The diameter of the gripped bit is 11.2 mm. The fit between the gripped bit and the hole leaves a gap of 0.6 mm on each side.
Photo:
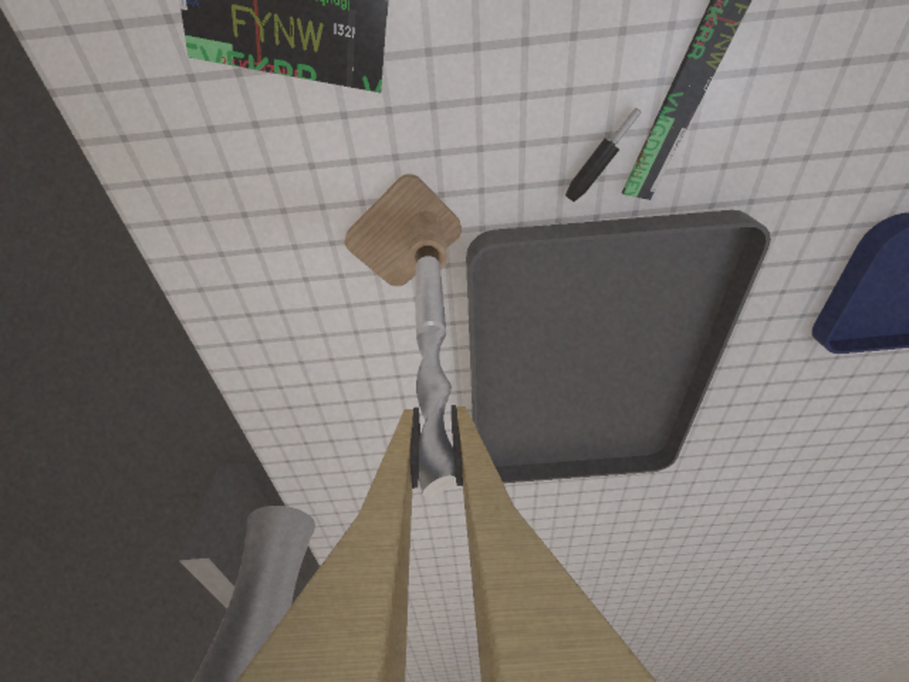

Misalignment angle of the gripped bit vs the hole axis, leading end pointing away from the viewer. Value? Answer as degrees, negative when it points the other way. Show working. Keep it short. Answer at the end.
If it were straight, the gripped bit would be seen about 29° from end-on
It's seen about 29° from end-on
Its back end leans 29 - 29 = 0°
Final answer: 0
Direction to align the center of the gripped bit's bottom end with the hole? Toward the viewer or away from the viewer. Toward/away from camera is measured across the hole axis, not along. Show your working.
Leading end at (427, 266), hole at (427, 258)
Gap along the axis ≈ 20.6 mm
Pushed straight in, it lands at (427, 245)
Its miss has a component of 12.6 px toward the viewer
Scale that way ≈ 1.85 px/mm
Offset = 12.6 / 1.85 = 6.8 mm
Final answer: away
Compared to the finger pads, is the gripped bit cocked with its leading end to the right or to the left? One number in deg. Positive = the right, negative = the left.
-1
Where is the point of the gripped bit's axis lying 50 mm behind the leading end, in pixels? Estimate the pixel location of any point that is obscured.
(431, 334)
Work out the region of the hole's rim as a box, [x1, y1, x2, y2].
[415, 246, 439, 269]
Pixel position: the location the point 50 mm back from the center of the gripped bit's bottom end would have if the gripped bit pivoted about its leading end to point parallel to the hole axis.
(430, 334)
